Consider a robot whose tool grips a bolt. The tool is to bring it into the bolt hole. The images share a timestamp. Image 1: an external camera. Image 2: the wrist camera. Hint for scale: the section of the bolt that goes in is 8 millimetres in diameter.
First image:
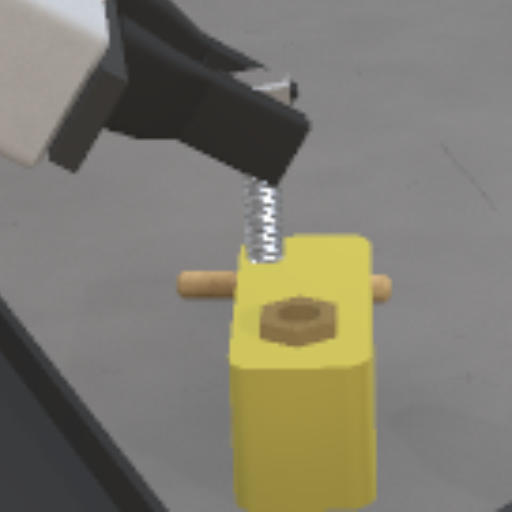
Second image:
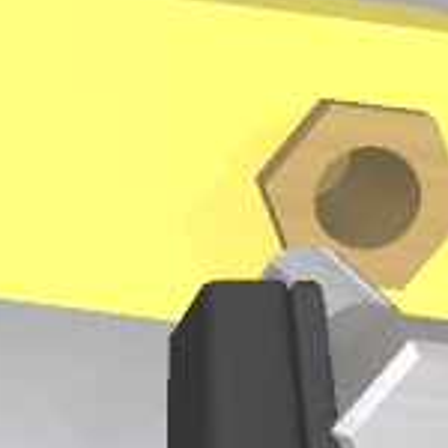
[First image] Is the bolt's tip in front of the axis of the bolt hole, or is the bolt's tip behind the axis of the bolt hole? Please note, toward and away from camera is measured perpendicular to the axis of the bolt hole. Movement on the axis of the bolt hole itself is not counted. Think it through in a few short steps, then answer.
The first image: tip at x=265, y=257, bolt hole at x=298, y=313
The second image: tip at x=305, y=290, bolt hole at x=367, y=198
Let g be the gap along the axis, d the offset away from the first image's camera, and s the offset to the right in the first image
s ≈ -6.2 mm
In the first image it looks 11.1 mm out along the axis: 0.92 g + 0.39 d = 11.1
In the second image it looks 0.6 mm out along the axis: 0.34 g - 0.81 d - 0.47 s = 0.6
Solving: g = 9.2 mm, d = 6.7 mm
Final answer: behind
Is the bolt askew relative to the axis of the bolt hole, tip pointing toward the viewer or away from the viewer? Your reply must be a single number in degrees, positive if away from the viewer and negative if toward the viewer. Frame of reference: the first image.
-1
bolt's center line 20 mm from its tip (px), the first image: x=261, y=161
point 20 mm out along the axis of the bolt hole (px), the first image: x=294, y=217
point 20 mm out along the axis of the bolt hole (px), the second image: x=446, y=255
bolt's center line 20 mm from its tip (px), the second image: x=375, y=364
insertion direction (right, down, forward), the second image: [0.04, -0.18, 0.98]
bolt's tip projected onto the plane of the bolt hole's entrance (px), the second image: x=278, y=262
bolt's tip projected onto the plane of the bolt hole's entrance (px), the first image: x=267, y=301
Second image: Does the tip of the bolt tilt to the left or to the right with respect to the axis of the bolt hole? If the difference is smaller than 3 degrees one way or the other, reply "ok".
ok
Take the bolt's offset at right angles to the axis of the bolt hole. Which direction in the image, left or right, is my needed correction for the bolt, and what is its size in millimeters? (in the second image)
Right, 7.2 mm
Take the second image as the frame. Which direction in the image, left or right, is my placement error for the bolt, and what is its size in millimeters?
Left, 7.2 mm
